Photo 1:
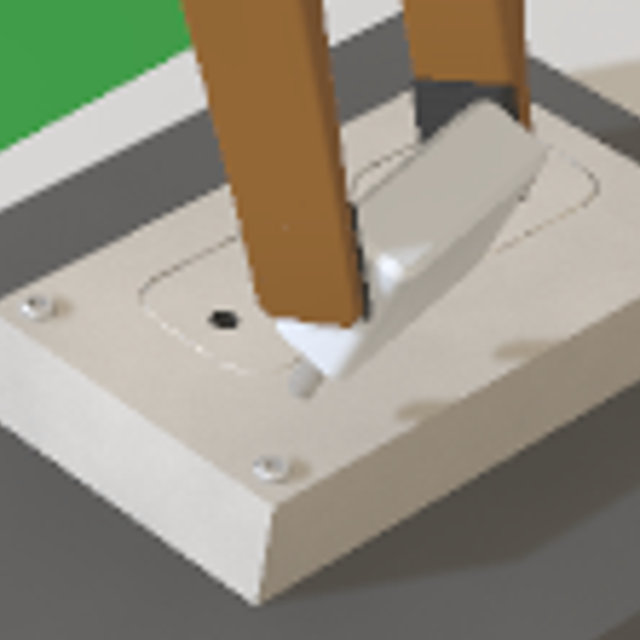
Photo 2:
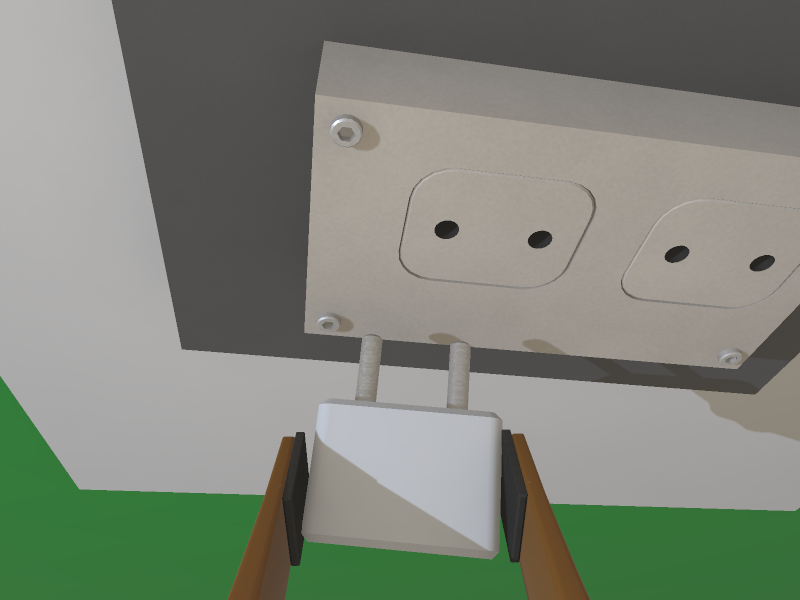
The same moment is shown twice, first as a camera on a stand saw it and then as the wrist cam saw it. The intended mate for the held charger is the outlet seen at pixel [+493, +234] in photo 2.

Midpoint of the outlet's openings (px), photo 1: [267, 297]
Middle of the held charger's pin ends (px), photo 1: [338, 355]
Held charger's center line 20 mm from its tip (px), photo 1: [388, 276]
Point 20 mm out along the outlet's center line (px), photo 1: [285, 189]
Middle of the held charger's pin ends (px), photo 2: [416, 340]
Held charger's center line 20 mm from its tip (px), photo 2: [408, 433]
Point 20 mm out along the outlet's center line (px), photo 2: [506, 311]
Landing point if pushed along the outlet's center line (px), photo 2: [415, 309]
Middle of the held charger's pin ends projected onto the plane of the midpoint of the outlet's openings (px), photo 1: [330, 402]
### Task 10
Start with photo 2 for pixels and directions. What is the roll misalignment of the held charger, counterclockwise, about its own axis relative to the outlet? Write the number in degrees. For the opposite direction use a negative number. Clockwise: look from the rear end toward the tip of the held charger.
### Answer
8
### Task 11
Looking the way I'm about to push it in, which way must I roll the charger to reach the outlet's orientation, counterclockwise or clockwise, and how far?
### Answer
Clockwise, 8°.
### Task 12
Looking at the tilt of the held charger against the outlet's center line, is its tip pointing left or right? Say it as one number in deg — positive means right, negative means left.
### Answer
8
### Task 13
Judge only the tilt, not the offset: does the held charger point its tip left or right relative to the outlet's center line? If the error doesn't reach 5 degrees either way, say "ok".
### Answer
Right
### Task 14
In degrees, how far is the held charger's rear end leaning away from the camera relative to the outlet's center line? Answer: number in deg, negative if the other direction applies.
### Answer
19
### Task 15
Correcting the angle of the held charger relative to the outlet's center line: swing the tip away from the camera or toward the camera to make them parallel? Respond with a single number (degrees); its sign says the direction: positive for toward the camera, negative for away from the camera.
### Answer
-19
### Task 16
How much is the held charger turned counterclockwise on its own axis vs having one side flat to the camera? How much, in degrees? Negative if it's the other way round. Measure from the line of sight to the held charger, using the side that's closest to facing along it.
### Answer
1
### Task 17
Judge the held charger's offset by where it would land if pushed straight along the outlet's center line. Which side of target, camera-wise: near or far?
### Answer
Far.
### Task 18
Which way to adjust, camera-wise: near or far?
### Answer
Near.
